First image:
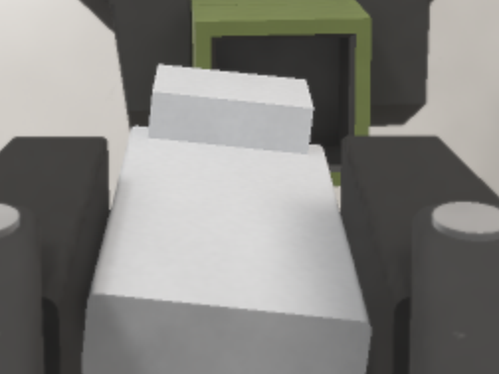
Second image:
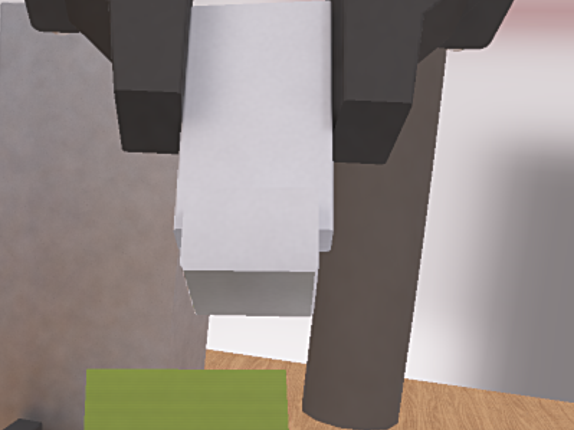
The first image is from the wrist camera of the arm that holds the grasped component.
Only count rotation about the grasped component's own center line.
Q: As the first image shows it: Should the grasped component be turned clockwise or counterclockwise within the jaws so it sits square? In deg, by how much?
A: counterclockwise, 6°

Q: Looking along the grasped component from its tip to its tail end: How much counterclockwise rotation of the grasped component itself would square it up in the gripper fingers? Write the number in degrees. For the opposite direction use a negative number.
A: -6

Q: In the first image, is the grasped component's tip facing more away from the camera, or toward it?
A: away

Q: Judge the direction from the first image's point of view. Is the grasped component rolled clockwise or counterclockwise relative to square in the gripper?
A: clockwise
